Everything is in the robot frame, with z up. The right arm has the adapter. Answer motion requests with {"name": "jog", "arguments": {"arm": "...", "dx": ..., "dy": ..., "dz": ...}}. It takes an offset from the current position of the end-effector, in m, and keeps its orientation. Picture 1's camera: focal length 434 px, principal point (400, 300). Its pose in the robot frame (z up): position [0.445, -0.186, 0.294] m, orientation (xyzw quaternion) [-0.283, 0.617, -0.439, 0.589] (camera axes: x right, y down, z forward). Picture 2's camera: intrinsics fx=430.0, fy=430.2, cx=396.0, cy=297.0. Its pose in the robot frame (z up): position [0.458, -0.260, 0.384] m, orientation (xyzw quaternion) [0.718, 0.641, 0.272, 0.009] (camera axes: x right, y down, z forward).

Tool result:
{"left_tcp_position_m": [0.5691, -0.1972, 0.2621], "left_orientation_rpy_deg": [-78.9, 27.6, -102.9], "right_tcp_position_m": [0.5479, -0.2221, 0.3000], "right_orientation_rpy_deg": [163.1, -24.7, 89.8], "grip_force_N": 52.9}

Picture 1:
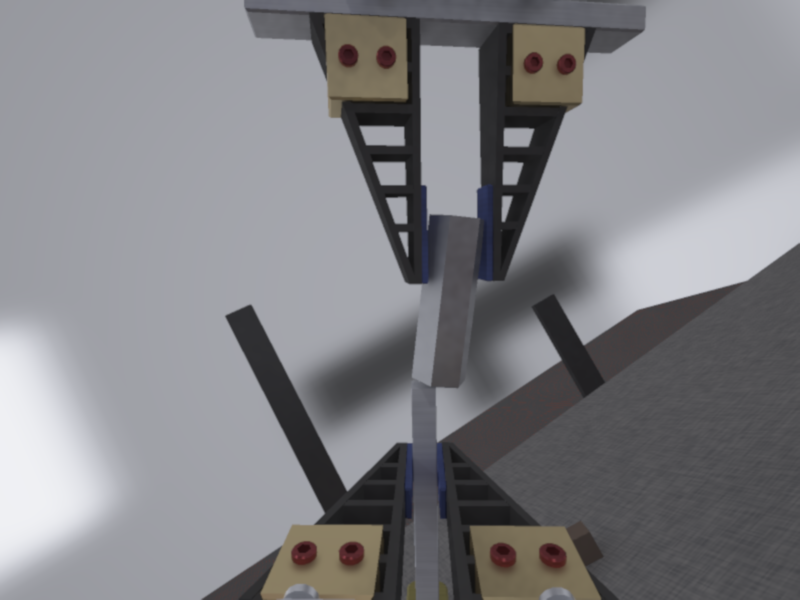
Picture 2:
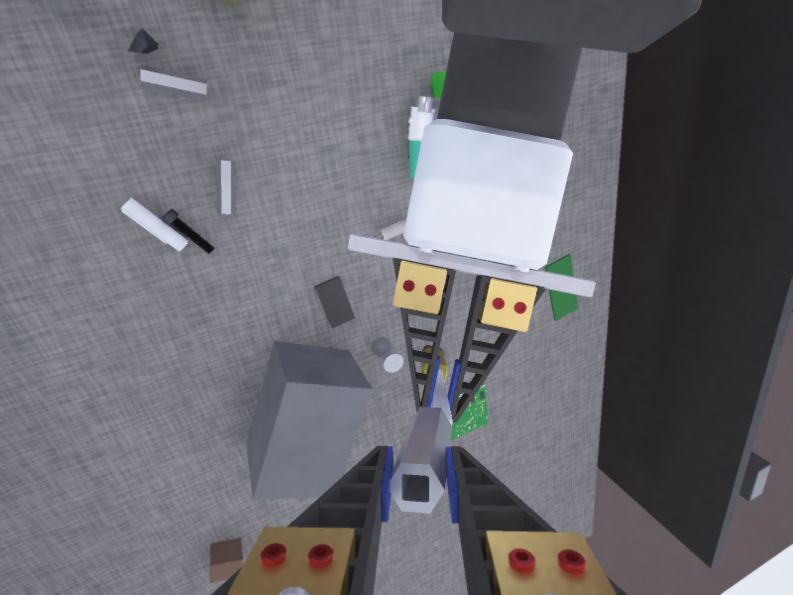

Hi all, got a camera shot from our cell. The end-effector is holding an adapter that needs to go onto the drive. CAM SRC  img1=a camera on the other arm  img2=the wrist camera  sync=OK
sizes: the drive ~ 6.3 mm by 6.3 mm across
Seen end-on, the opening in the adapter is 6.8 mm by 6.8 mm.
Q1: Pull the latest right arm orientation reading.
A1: [163.1, -24.7, 89.8]
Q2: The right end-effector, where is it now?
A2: [0.5479, -0.2221, 0.3000]
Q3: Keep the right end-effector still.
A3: {"name": "jog", "arguments": {"arm": "right", "dx": 0.0000, "dy": 0.0000, "dz": 0.0000}}
